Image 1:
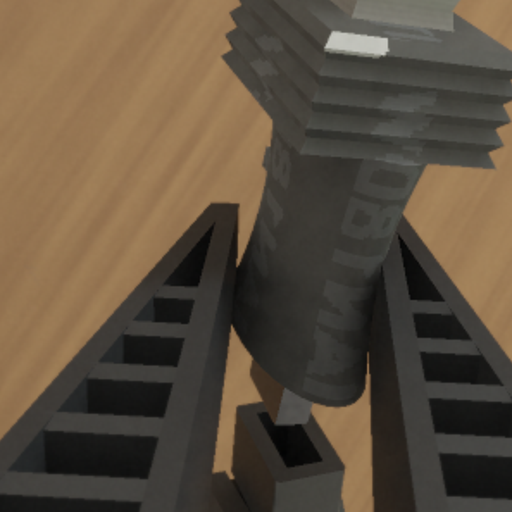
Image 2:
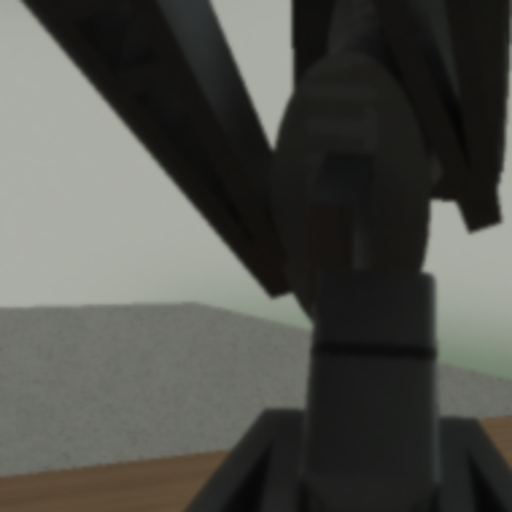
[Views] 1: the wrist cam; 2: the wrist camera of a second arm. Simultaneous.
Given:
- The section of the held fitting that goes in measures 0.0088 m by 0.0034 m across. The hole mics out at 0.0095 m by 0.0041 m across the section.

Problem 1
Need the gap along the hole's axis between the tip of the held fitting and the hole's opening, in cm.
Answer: 0.76 cm
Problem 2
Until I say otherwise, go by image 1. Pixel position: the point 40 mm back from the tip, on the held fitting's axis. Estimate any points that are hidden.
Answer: [372, 21]
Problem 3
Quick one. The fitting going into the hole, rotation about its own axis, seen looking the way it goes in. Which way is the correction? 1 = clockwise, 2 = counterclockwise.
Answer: 2
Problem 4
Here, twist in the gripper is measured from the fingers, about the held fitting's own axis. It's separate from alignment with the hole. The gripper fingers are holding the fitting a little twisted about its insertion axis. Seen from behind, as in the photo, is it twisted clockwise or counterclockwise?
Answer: Counterclockwise
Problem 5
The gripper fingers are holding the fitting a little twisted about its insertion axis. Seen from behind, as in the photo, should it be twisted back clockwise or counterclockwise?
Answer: Clockwise
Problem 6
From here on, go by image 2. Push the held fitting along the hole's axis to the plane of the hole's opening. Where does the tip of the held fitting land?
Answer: [327, 315]
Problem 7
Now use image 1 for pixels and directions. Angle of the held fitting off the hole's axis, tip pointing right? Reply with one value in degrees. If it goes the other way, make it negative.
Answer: -7
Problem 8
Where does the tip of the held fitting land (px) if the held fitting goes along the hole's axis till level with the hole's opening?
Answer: [271, 459]
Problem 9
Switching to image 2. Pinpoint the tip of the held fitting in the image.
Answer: [331, 258]
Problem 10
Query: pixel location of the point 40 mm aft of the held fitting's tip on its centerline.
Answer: [409, 39]
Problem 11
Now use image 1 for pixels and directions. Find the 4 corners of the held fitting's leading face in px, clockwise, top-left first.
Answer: [250, 376], [279, 375], [305, 424], [274, 425]
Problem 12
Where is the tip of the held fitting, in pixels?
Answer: [277, 399]
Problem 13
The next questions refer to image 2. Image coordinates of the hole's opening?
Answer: [372, 354]
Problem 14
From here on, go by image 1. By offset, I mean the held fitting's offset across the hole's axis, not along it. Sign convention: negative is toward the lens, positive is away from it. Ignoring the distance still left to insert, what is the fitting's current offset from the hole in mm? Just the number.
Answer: -4.0
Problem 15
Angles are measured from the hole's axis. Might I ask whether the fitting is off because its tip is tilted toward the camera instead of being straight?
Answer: Yes
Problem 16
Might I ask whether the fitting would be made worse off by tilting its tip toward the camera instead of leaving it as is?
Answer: Yes
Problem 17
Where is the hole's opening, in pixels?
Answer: [289, 436]
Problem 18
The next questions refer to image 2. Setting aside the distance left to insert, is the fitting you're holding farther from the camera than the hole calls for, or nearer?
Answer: Nearer
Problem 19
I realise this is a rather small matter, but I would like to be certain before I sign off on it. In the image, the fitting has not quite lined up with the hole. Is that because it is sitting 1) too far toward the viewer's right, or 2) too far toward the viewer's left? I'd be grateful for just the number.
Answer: 2
